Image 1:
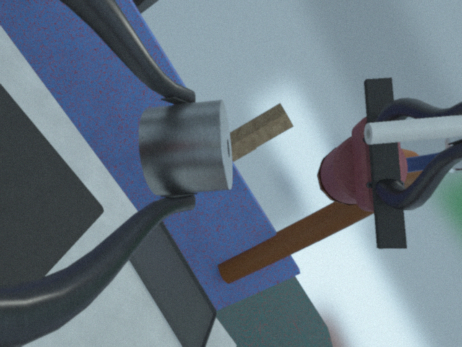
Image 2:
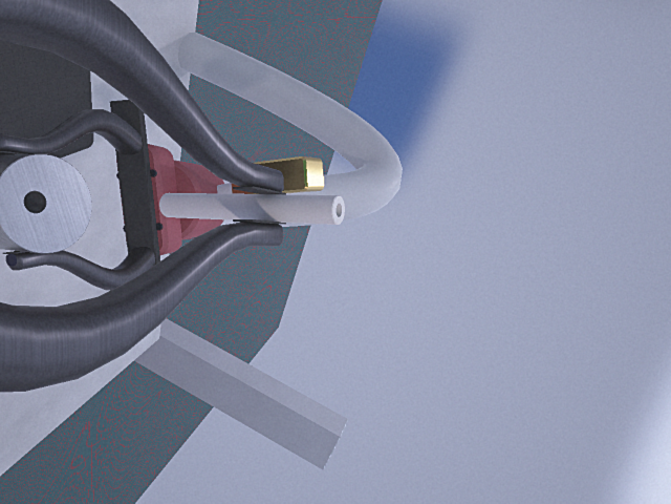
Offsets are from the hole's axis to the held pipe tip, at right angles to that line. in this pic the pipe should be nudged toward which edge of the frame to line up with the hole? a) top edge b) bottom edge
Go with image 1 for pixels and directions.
b
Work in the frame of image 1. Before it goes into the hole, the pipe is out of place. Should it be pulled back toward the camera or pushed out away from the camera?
Pushed out
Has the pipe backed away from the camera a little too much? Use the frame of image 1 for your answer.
No
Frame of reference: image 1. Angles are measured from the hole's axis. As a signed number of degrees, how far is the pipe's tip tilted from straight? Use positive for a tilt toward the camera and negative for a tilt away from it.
+2.0°
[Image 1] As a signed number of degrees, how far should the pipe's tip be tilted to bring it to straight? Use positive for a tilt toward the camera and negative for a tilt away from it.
-2.0°
